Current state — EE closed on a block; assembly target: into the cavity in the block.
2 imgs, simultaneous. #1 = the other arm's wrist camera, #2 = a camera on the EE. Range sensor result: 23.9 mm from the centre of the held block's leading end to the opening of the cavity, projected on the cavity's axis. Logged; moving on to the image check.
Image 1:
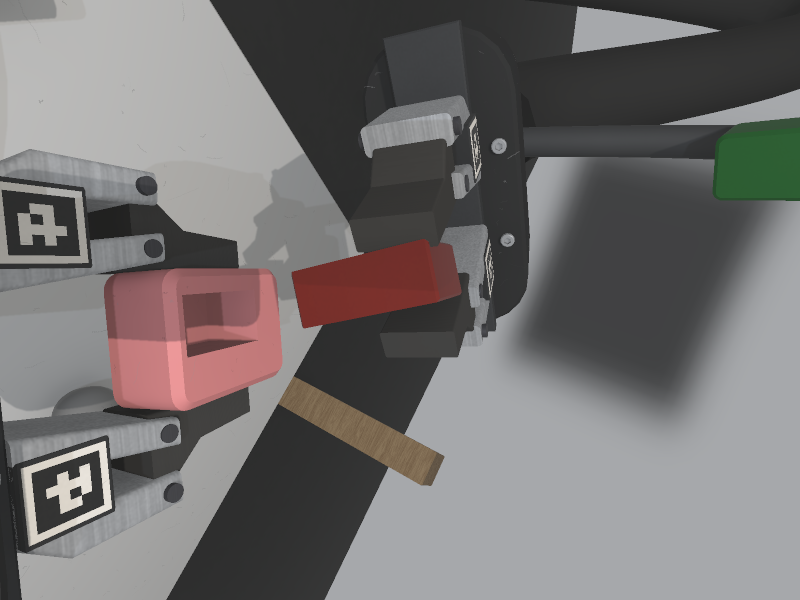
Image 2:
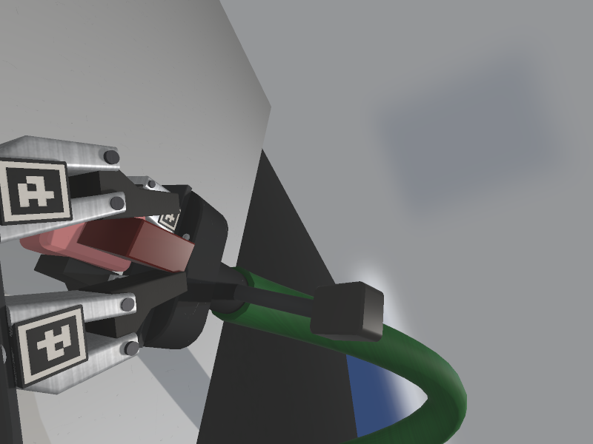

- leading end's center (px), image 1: (321, 297)
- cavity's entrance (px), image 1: (224, 320)
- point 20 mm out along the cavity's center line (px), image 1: (287, 318)
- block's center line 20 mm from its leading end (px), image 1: (387, 282)
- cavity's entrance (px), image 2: (108, 237)
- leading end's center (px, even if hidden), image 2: (113, 237)
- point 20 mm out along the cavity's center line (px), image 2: (133, 237)
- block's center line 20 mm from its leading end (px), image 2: (139, 243)
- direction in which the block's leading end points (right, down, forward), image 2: [-0.84, -0.10, 0.53]
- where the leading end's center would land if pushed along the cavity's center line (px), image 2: (83, 238)
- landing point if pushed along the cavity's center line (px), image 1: (249, 300)
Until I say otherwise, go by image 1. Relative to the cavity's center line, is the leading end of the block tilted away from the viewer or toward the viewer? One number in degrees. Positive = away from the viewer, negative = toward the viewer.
0.9
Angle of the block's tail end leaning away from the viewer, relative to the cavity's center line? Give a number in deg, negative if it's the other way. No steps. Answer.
-0.9
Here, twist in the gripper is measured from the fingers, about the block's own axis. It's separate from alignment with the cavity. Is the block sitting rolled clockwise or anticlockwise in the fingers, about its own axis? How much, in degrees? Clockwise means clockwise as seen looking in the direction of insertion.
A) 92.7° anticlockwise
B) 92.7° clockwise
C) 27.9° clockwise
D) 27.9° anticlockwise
C
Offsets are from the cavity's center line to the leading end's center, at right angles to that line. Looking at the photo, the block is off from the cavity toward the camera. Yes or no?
No
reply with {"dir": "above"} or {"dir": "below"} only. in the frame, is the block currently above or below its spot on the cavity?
{"dir": "above"}
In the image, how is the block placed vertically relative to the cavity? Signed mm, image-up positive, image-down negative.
+5.3 mm
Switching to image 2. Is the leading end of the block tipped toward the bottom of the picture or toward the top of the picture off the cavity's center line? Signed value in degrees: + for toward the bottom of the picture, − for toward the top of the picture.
-8.2
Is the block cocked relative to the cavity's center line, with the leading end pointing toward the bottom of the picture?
no
